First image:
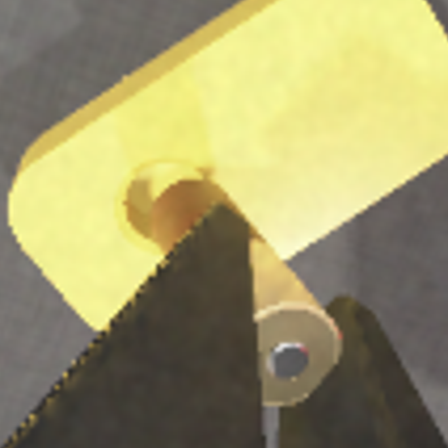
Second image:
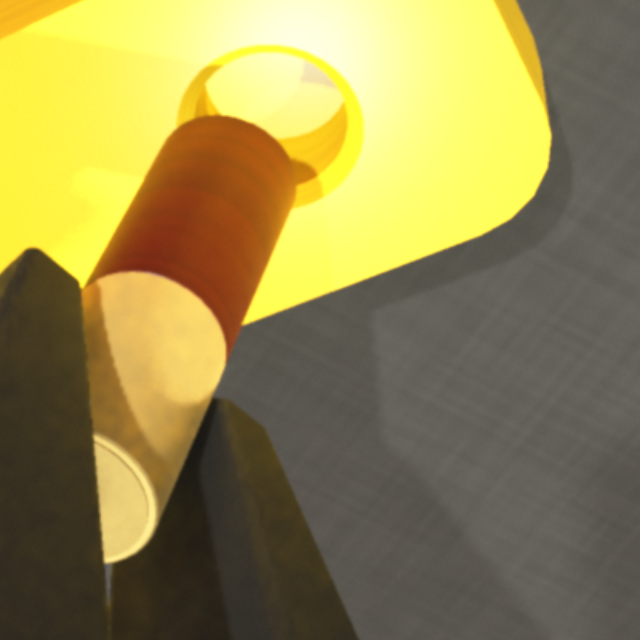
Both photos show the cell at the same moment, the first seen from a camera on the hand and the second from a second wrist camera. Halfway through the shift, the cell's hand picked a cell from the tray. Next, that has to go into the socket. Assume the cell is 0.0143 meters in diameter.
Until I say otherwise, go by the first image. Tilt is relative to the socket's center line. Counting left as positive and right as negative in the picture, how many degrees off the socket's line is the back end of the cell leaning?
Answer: -10°

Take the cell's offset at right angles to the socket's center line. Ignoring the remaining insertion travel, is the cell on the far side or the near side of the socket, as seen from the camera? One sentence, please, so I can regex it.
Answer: It is on the near side.

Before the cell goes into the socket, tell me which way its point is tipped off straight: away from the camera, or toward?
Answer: Away

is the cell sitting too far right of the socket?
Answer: yes

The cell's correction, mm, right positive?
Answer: -3.7 mm
